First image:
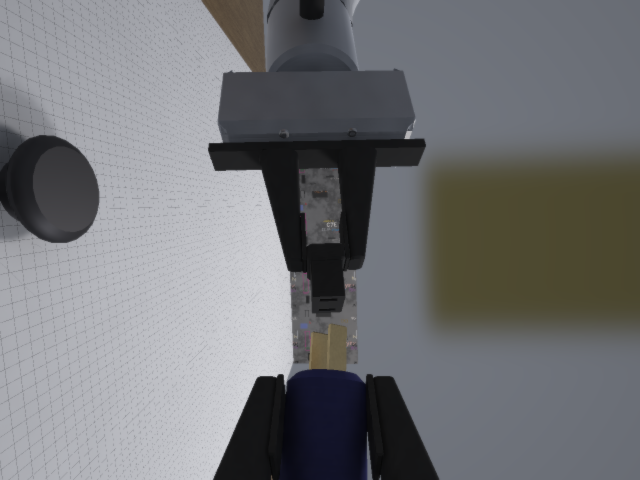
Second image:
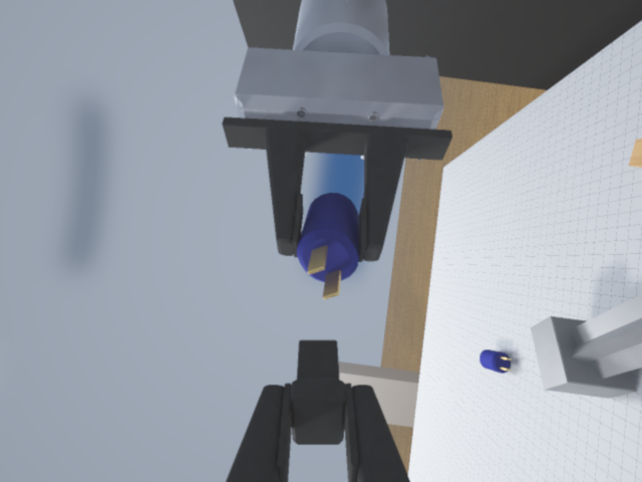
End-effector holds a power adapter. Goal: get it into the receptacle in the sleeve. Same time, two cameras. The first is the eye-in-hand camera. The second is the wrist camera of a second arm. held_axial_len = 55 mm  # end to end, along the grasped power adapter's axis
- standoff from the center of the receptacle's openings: 16.2 mm
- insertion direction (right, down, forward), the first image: [-0.05, -0.87, 0.48]
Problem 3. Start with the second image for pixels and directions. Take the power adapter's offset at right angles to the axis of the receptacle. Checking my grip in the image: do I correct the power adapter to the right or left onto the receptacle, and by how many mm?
Left, 2.2 mm
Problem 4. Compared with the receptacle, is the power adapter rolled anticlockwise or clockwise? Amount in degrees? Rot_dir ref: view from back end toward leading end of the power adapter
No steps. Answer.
clockwise, 26°
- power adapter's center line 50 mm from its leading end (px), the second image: (333, 219)
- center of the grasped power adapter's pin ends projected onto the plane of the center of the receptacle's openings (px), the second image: (324, 315)
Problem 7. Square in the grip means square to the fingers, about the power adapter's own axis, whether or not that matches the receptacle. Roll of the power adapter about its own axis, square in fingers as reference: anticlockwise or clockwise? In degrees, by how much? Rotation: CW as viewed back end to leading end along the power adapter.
clockwise, 29°
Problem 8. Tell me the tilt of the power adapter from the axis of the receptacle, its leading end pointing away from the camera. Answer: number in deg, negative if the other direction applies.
0
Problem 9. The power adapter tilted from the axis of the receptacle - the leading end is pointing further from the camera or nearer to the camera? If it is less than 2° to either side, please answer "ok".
ok
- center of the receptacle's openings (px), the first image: (327, 305)
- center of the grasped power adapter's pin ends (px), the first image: (328, 329)
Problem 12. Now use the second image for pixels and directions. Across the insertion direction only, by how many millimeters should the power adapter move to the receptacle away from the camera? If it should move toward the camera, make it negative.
+22.1 mm
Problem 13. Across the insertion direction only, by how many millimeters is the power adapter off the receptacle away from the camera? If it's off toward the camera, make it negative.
-22.1 mm
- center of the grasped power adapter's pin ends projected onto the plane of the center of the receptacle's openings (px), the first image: (325, 285)
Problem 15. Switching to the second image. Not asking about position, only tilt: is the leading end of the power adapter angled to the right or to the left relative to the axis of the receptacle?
left
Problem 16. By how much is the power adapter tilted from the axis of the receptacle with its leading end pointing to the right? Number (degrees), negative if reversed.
-6
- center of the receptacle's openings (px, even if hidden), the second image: (318, 360)
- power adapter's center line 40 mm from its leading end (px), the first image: (322, 464)
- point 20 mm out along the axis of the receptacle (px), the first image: (331, 353)
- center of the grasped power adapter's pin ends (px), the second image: (323, 284)
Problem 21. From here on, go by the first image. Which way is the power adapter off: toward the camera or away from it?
Toward the camera, 22.2 mm.
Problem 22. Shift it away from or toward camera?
Away
